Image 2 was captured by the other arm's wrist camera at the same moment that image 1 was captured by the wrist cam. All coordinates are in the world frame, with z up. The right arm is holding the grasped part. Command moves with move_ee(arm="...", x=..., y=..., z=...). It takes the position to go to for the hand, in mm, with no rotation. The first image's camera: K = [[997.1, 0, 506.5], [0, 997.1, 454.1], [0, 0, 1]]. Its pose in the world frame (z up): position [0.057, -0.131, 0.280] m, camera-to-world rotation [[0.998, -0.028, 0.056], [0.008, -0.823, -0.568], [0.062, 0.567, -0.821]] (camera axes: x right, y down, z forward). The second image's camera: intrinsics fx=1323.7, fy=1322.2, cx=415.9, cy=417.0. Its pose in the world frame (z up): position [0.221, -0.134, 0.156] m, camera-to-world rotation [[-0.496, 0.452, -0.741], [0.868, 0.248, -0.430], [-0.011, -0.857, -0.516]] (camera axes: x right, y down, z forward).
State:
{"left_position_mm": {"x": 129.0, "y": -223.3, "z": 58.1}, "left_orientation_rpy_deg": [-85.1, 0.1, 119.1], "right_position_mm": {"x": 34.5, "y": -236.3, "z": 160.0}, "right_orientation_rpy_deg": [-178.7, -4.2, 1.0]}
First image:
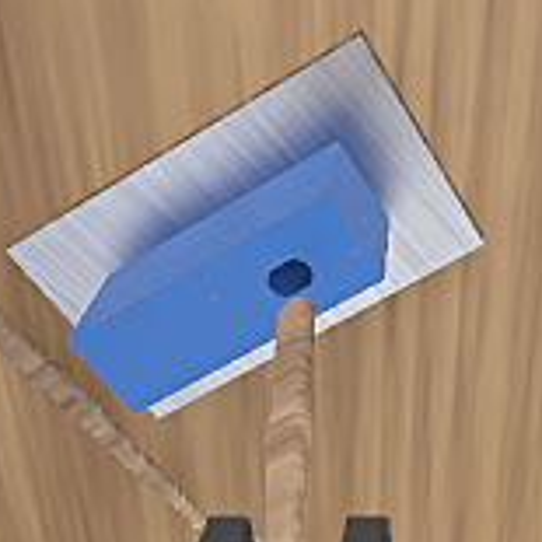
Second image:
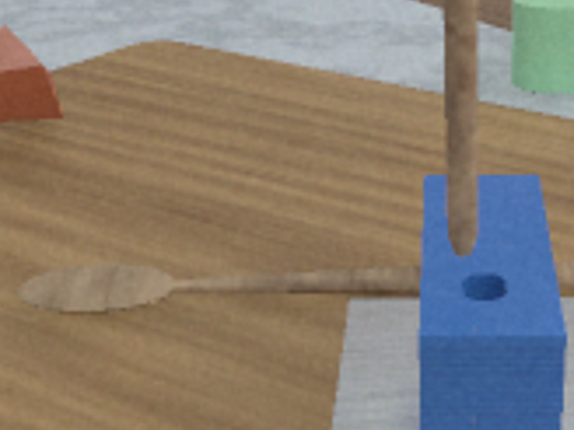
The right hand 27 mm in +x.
move_ee(arm="right", x=61.5, y=-236.3, z=160.0)
